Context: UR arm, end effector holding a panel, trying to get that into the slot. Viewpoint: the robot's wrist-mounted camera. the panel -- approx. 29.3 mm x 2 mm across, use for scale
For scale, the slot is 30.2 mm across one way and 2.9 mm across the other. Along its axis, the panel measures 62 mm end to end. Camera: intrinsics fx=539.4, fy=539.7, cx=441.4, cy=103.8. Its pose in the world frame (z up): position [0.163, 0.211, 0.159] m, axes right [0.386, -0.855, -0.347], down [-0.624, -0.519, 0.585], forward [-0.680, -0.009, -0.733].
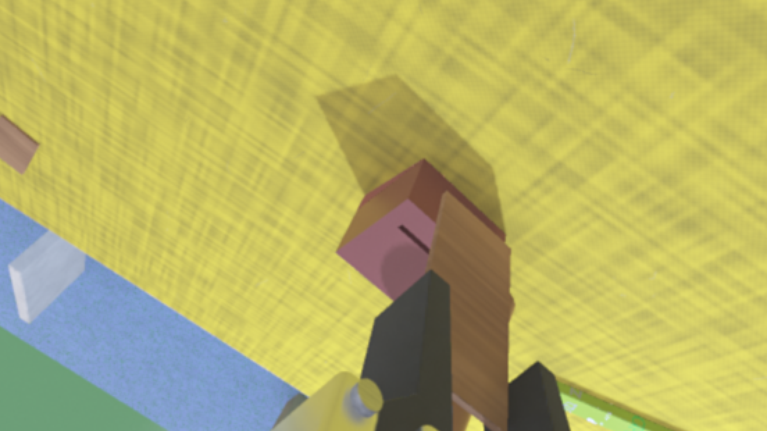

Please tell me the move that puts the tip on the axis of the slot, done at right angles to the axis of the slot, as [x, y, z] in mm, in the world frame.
[-50.0, 0.9, 11.4]
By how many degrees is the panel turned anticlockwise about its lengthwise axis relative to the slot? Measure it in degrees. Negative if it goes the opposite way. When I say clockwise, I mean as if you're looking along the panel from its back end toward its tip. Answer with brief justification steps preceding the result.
Across its tip, its midline runs from (444, 192) to (508, 249)
Matched to the slot, that would run from (445, 191) to (508, 249)
So it's rolled about 1° anticlockwise
So: 1
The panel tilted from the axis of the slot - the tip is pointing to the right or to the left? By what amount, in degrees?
Left, 3°
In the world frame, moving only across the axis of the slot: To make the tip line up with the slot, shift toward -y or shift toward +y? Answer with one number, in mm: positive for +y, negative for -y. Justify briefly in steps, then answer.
Move to the right ≈ -15.4 mm, along [0.26, -0.96, -0.13]
Move away from the viewer ≈ 49.0 mm, along [-0.94, -0.28, 0.19]
y: -15.4 × -0.96 + 49.0 × -0.28 = 1.1 mm
So: 1.1
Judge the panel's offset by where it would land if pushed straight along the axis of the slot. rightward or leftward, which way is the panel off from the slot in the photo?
rightward
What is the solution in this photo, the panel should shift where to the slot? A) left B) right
A
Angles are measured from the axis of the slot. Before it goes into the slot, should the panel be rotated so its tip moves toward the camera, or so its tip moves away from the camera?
It should be rotated so its tip moves toward the camera.
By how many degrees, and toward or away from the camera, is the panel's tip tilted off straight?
4 degrees, away from the camera.
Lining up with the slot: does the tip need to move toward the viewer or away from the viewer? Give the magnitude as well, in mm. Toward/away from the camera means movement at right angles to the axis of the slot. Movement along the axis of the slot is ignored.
Away, 49.0 mm
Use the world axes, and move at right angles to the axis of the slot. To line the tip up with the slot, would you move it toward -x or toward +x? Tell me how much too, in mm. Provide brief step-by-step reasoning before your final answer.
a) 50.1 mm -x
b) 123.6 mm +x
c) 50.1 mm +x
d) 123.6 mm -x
Move to the right ≈ -15.4 mm, along [0.26, -0.96, -0.13]
Move away from the viewer ≈ 49.0 mm, along [-0.94, -0.28, 0.19]
x: -15.4 × 0.26 + 49.0 × -0.94 = -50.1 mm
So: a
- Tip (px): (477, 221)
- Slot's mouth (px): (425, 248)
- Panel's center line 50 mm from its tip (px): (462, 351)
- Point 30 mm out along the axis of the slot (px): (408, 305)
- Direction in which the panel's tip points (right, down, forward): [0.13, -0.42, 0.90]
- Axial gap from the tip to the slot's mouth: 31.2 mm
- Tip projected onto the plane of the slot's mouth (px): (488, 166)
